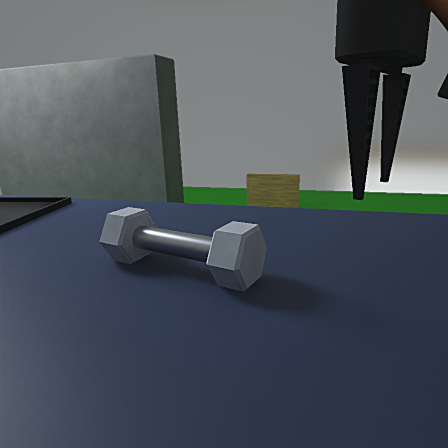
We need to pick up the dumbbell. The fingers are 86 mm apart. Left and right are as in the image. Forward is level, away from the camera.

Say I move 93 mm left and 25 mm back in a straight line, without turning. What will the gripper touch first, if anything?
Nothing
